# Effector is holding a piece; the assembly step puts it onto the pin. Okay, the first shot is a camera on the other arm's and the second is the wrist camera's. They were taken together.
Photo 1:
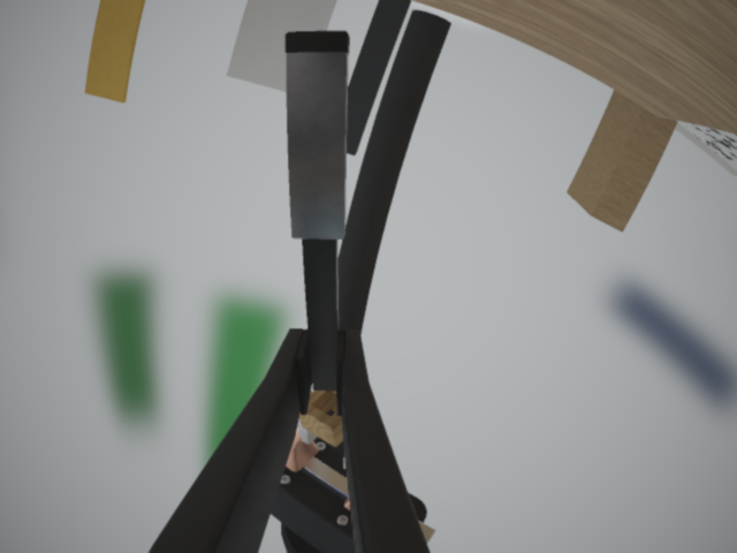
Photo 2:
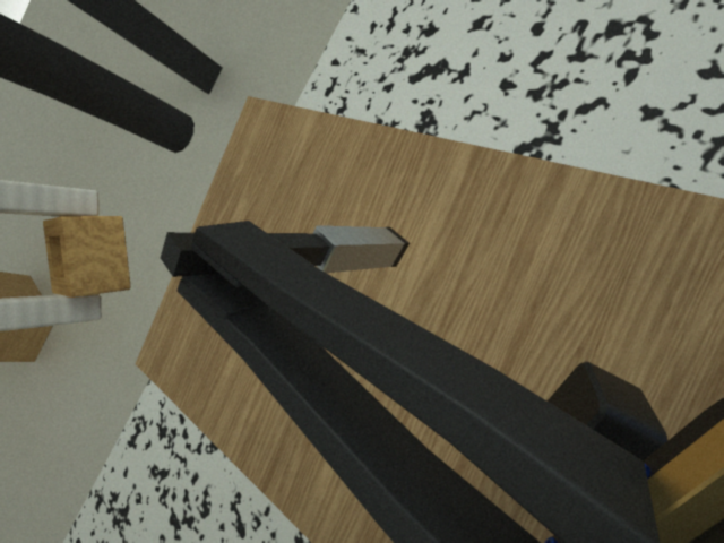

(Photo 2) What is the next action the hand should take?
Tilt the piece's tail end 3° toward the top of the picture, pivoting on its leading end. Twist it 36° clockwise, as seen from its tail end. Shift the piece 0.8 mm toward the bottom of the picture and 1.4 mm to the near side. Then push it straight on.
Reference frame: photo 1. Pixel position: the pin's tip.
[326, 381]
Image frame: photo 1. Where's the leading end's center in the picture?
[329, 402]
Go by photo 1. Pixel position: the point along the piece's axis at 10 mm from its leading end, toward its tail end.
[331, 419]
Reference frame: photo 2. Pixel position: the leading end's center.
[114, 253]
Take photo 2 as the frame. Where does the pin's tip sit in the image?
[169, 254]
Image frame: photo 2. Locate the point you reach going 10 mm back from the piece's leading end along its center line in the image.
[65, 256]
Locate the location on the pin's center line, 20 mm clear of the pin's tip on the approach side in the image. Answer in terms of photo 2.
[83, 257]
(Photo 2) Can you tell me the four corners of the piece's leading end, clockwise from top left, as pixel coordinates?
[99, 219], [123, 215], [131, 289], [107, 286]
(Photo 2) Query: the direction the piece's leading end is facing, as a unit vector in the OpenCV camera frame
[0.65, -0.11, 0.76]
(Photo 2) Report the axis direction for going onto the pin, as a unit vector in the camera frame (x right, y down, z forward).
[0.62, -0.06, 0.78]
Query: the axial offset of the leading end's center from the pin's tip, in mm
13.0
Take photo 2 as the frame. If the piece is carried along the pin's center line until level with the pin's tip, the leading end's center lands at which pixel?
[167, 251]
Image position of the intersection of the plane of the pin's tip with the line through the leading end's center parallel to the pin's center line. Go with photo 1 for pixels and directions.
[327, 378]
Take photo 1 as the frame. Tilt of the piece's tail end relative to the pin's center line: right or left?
right
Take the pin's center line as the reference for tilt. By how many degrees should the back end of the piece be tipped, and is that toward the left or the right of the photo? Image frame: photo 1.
3°, toward the left.
